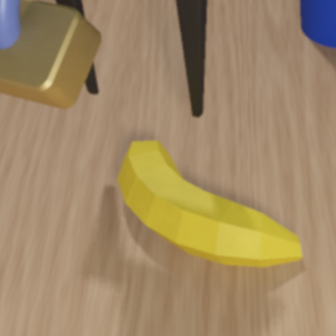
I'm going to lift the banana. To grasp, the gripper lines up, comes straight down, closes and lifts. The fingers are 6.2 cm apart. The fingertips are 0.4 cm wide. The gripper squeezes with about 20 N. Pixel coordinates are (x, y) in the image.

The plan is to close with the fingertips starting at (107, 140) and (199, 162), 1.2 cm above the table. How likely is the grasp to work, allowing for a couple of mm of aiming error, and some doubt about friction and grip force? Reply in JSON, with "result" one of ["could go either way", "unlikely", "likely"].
{"result": "unlikely"}
